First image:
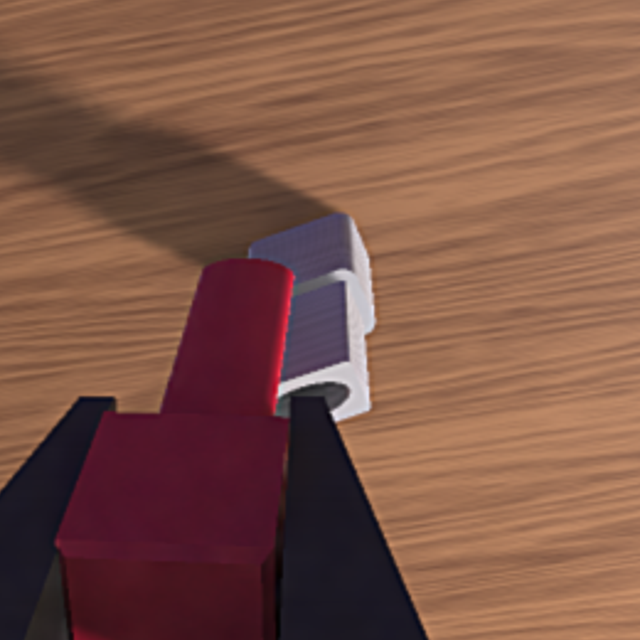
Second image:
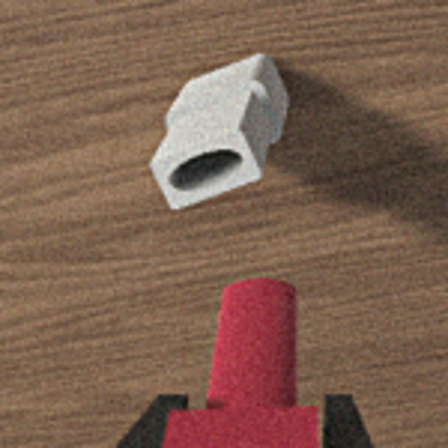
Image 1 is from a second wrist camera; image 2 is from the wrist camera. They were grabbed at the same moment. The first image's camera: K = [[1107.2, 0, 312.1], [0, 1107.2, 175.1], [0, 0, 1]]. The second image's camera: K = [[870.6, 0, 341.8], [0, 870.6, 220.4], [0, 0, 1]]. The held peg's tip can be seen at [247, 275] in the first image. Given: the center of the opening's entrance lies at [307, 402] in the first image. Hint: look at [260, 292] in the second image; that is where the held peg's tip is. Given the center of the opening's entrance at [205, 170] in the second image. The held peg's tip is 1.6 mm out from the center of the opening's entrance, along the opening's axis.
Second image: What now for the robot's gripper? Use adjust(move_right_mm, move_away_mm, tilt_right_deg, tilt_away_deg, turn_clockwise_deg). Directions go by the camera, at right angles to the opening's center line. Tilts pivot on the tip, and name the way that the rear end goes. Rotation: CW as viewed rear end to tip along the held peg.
adjust(-14.8, -19.4, -3, 0, -21)
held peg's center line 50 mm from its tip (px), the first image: [195, 509]
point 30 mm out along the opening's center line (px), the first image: [306, 541]
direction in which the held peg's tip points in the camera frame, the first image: [0.05, -0.39, 0.92]
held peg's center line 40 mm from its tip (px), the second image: [249, 433]
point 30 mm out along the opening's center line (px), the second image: [174, 245]
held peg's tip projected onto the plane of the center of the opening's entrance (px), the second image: [260, 288]
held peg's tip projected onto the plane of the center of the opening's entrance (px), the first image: [247, 270]
